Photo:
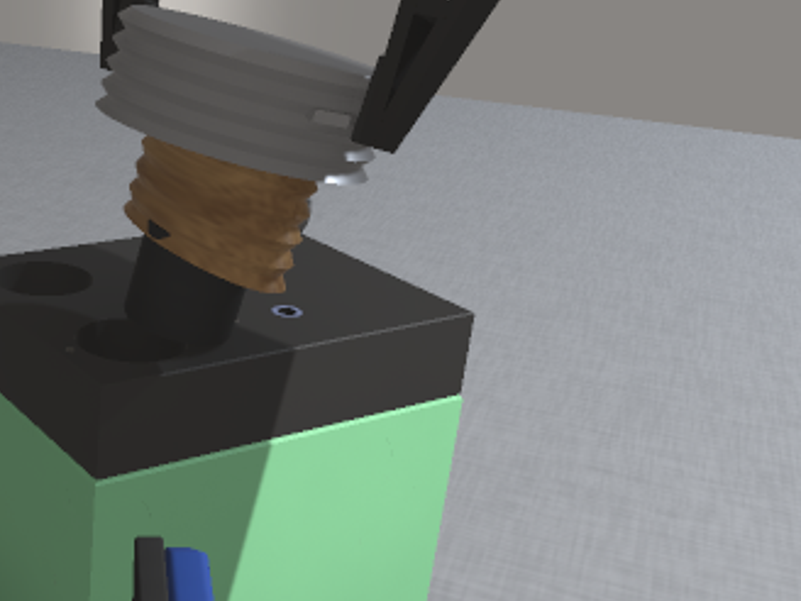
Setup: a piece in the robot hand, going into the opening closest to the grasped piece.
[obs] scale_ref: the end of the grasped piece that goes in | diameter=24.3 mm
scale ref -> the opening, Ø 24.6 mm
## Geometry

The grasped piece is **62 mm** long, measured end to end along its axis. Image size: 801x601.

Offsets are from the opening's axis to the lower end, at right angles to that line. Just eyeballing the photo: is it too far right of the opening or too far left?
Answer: It's too far right.
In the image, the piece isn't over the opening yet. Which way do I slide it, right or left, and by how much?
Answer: Left, 9.4 mm
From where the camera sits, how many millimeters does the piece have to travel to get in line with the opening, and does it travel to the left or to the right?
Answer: 9.4 mm, to the left
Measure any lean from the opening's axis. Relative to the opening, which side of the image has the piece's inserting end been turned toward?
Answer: Left
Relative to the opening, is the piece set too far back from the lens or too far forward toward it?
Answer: Too far back from the lens, 4.1 mm.
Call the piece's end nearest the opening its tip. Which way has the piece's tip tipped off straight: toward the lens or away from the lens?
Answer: Toward the lens, by 4°.
